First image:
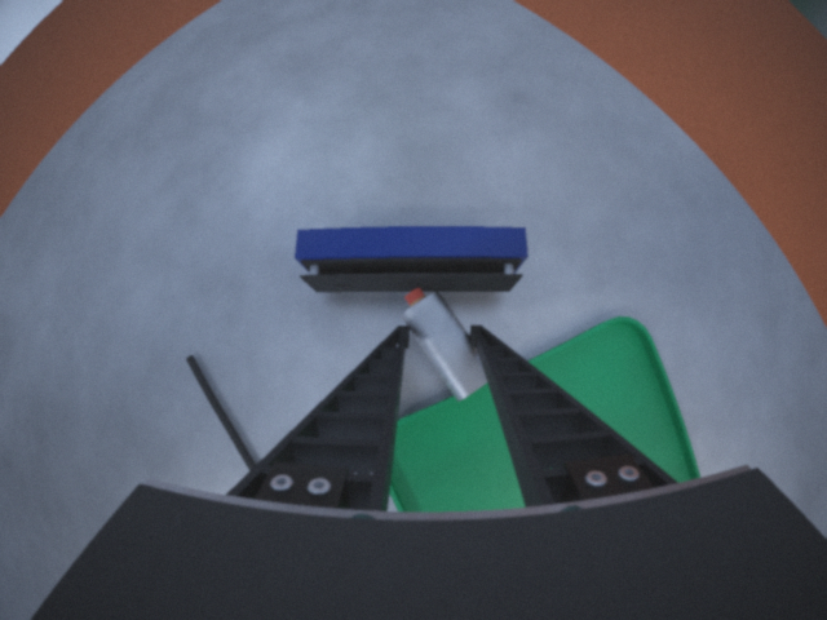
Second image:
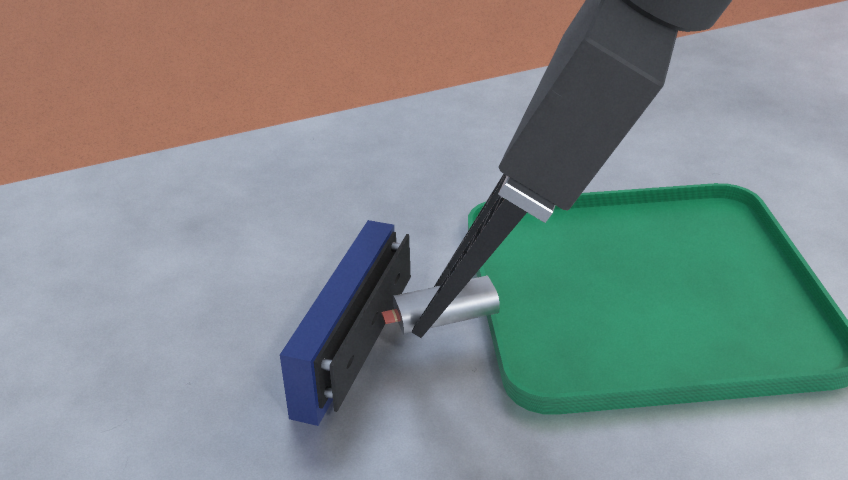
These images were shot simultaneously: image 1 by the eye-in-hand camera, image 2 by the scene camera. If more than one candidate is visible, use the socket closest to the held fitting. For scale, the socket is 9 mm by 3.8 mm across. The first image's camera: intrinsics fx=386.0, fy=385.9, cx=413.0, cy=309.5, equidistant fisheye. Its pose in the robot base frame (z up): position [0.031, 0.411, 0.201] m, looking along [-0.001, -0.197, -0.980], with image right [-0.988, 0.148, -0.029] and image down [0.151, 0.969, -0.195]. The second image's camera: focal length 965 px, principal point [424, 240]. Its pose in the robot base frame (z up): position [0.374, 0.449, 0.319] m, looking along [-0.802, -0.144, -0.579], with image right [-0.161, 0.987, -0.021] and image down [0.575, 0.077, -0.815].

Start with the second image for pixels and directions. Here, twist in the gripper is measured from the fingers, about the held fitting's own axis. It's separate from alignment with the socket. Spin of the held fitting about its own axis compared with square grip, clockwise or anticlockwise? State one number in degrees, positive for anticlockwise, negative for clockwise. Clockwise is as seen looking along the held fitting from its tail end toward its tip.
-1
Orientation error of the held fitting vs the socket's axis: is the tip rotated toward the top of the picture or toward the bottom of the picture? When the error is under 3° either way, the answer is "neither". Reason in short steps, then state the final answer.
Tip at [383, 318]
50 mm back along its center line: [483, 296]
If it were straight, that would be at [485, 338]
The difference has a component of 41.8 px toward the top of the picture
At about 2.12 px/mm, that's 41.8 / 2.12 = 19.7 mm
Its tail end leans asin(19.7 / 50) = 23° that way, so its tip points toward the bottom of the picture
So: Down
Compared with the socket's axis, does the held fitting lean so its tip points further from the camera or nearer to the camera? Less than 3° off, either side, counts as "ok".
Nearer
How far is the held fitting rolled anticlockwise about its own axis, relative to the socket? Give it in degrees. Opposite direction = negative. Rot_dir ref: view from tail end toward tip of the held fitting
-2
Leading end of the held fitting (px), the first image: [412, 292]
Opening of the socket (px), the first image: [408, 284]
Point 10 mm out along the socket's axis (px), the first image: [408, 305]
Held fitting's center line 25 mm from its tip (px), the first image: [441, 335]
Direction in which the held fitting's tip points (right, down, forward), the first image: [-0.55, -0.81, 0.21]
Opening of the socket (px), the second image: [375, 318]
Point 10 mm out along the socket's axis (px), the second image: [394, 322]
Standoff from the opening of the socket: 3.6 mm
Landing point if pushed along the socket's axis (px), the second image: [376, 316]
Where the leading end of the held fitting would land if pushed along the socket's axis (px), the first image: [412, 284]
